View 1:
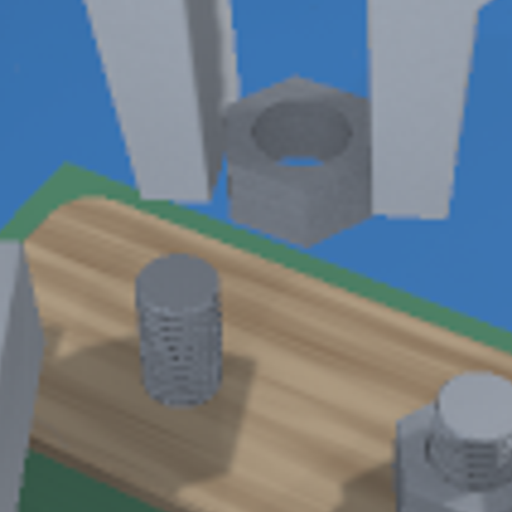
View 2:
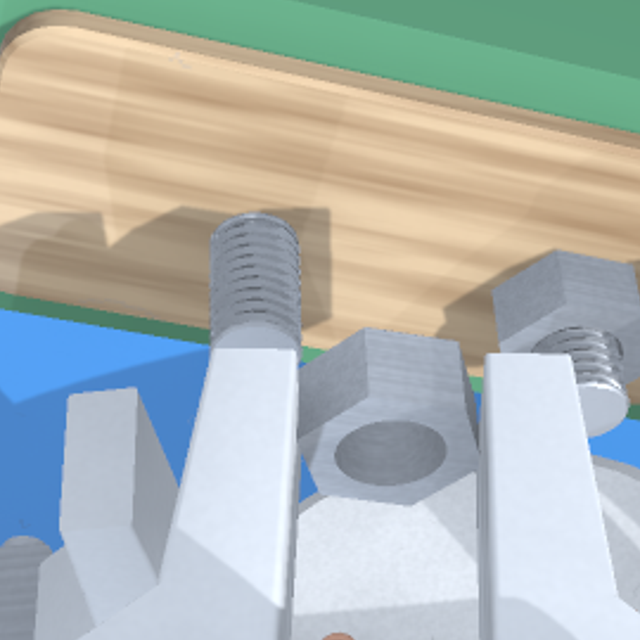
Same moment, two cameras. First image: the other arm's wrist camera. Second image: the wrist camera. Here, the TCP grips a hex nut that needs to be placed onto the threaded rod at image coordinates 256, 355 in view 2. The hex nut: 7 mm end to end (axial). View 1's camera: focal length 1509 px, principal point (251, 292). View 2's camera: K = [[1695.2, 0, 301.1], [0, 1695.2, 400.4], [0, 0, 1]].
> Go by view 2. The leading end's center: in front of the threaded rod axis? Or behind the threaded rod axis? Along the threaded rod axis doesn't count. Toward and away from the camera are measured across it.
In front
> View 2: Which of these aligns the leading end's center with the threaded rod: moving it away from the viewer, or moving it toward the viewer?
Away
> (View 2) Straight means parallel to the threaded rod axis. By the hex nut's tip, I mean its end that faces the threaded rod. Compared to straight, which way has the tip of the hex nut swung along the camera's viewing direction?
Toward the camera
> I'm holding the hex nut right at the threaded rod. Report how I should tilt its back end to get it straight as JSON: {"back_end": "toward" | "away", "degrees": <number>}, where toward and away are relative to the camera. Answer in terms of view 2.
{"back_end": "toward", "degrees": 2}
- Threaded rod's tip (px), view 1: (177, 282)
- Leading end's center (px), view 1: (300, 190)
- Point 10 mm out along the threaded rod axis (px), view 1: (173, 199)
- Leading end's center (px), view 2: (385, 382)
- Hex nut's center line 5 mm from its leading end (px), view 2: (389, 434)
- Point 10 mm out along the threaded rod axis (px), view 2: (257, 451)
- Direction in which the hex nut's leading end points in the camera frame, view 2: [-0.03, -0.79, 0.61]
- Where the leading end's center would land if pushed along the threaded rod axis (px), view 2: (379, 306)
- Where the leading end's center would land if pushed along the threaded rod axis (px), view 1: (298, 254)
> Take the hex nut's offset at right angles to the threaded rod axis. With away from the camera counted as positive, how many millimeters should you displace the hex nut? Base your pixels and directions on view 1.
-3 mm
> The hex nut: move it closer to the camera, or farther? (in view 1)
Closer
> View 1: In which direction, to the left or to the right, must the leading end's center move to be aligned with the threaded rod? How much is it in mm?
Left, 11 mm
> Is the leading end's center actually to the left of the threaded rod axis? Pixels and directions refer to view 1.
No
